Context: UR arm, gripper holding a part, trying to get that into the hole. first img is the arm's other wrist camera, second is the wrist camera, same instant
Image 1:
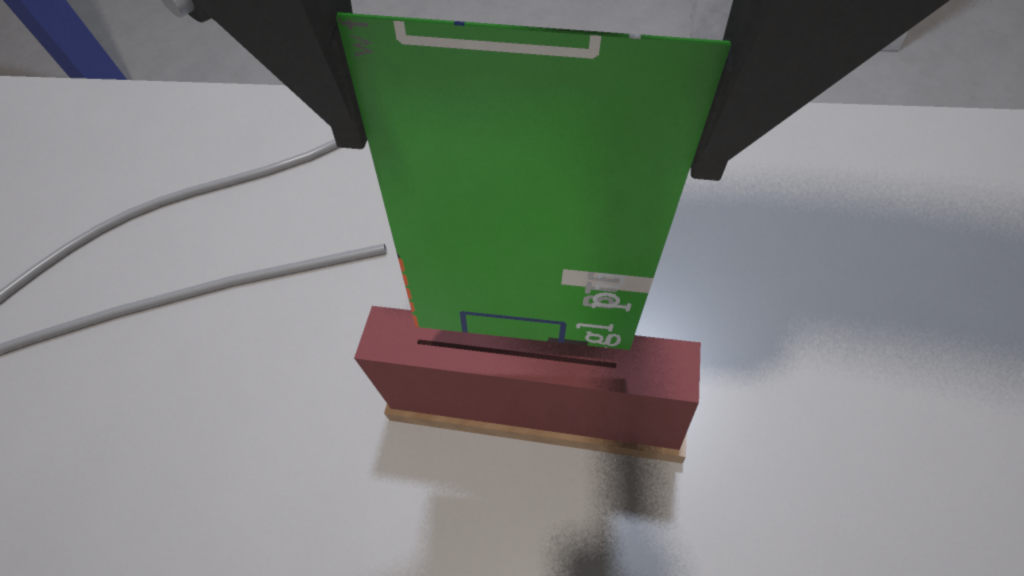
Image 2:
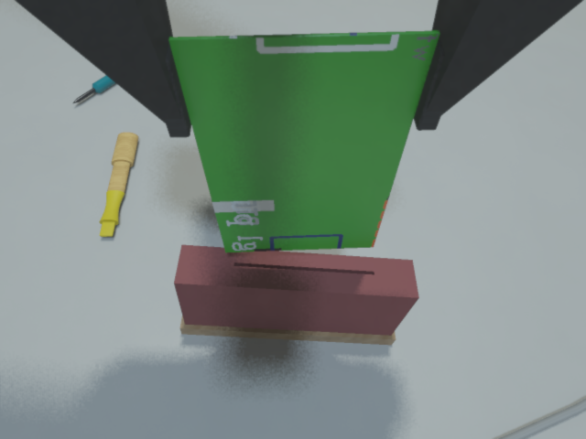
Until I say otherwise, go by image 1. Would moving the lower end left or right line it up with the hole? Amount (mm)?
2.8 mm left

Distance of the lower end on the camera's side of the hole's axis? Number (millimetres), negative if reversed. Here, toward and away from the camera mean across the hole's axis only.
2.1

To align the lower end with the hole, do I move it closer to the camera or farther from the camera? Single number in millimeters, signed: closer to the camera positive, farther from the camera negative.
-2.1

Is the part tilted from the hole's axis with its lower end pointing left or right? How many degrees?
6 degrees left

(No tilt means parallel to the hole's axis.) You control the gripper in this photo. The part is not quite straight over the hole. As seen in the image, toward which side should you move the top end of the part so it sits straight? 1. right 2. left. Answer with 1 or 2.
2

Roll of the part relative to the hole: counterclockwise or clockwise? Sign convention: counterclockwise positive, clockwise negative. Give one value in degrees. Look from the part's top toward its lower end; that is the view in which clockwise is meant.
3

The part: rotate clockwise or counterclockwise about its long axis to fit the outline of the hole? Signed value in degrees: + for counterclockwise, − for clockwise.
-3

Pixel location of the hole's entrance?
(513, 353)

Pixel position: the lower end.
(521, 337)

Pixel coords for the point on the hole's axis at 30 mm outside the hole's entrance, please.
(500, 295)

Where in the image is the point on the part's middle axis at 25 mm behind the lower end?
(523, 280)

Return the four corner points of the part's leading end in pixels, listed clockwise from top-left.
(421, 324), (624, 346), (624, 349), (420, 327)

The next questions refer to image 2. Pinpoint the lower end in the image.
(299, 249)

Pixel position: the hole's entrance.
(305, 268)

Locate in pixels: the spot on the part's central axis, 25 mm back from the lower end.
(300, 210)

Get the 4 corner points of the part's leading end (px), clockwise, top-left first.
(229, 250), (369, 245), (369, 247), (229, 252)

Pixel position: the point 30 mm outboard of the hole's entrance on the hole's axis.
(315, 223)

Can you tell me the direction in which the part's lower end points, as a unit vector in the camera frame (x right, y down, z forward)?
[0.00, 0.56, 0.83]

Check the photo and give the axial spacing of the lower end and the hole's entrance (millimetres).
12.1

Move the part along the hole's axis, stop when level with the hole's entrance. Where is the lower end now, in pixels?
(296, 265)

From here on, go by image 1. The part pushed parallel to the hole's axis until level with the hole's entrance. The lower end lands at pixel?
(525, 358)
